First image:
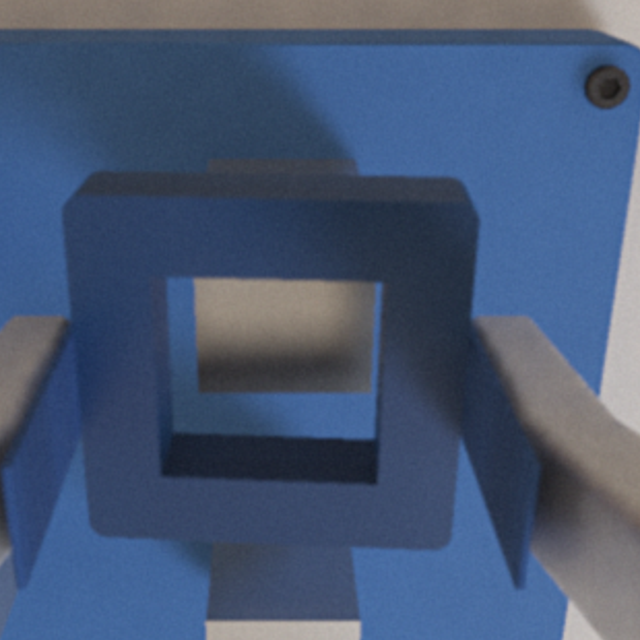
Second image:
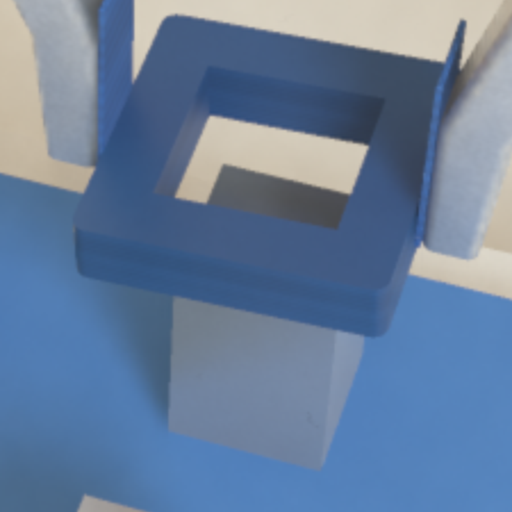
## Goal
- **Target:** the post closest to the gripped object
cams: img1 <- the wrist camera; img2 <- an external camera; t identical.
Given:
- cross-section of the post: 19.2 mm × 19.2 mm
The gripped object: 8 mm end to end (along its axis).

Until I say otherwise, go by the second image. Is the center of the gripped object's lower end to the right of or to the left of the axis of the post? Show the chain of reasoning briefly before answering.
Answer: Leading end at [271, 195], post at [278, 240]
Gap along the axis ≈ 7.3 mm
Pushed straight on, it lands at [267, 238]
Its miss has a component of 11.1 px left
Scale that way ≈ 8.69 px/mm
Offset = 11.1 / 8.69 = 1.3 mm
Answer: left
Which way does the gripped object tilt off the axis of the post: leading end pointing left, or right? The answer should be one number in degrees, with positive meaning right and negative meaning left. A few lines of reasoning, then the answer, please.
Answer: Leading end at [271, 195]
10 mm back along its center line: [270, 133]
If it were straight, that would be at [276, 134]
The difference has a component of 5.6 px left
At about 9.05 px/mm, that's 5.6 / 9.05 = 0.6 mm
Its rear end leans asin(0.6 / 10) = 3° that way, so its leading end points right
Answer: 3
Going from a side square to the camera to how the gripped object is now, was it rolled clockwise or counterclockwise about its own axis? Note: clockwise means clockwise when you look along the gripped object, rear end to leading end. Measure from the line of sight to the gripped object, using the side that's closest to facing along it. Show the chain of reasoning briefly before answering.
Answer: Across its leading end, its midline runs from [121, 165] to [425, 225]
Square to the camera, that would run from [114, 197] to [430, 192]
So it's rolled about 16° clockwise
Answer: clockwise
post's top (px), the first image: [285, 314]
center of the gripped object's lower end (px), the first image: [273, 345]
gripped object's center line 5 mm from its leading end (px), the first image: [270, 369]
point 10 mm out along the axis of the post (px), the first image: [286, 357]
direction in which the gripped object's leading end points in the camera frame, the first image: [0.06, -0.37, 0.93]
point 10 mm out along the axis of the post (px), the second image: [283, 181]
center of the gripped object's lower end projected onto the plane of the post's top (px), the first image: [273, 315]
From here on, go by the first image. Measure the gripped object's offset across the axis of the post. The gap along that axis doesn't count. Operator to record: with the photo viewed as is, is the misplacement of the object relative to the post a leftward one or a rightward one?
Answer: Leftward
